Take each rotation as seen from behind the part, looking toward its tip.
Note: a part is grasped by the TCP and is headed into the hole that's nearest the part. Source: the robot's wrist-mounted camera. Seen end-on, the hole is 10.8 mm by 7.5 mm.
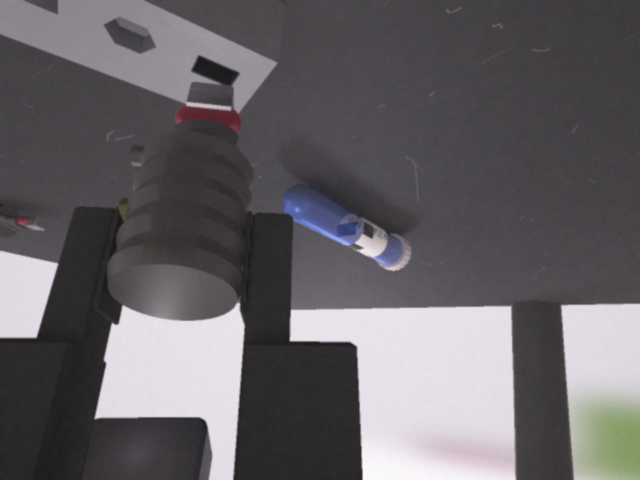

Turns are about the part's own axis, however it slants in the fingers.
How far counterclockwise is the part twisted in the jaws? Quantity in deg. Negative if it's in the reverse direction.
-4
